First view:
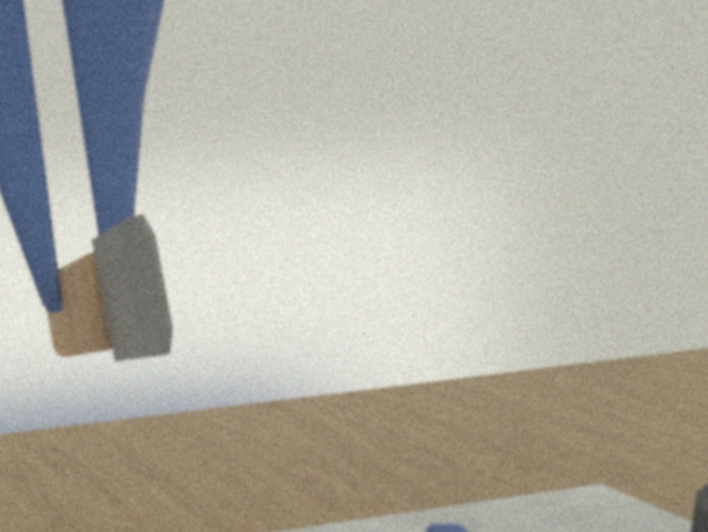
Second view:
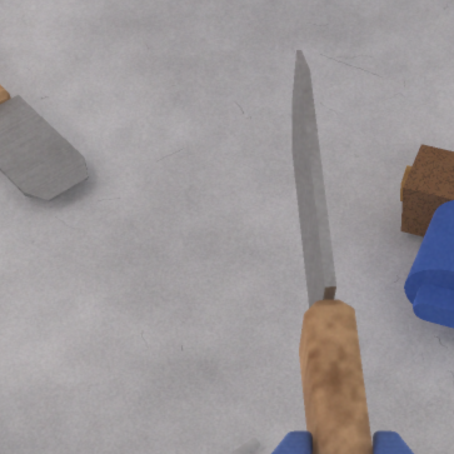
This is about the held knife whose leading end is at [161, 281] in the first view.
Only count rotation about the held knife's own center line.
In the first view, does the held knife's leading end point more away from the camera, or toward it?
Toward

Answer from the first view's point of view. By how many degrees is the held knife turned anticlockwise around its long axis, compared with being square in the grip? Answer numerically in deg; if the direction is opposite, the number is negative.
5.6
